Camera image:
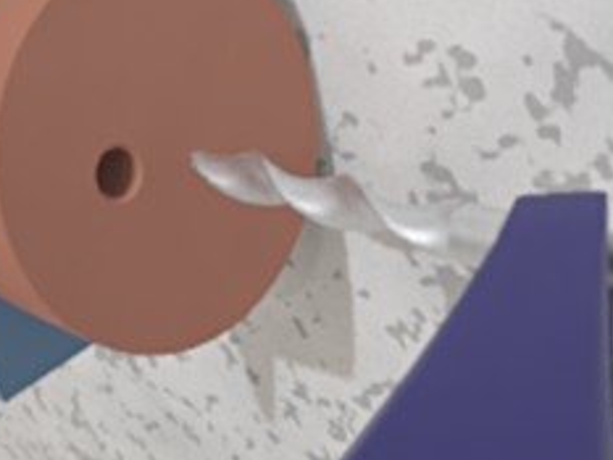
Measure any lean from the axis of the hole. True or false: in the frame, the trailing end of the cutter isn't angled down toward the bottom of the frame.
False
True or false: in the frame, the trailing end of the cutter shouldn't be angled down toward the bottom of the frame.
True
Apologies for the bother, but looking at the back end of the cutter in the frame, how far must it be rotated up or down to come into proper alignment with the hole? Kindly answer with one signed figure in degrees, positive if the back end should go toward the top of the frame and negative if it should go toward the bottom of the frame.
+3.8°
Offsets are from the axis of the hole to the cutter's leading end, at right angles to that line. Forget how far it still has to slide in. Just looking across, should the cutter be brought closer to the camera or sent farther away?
closer
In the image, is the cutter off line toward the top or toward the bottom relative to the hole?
Toward the top
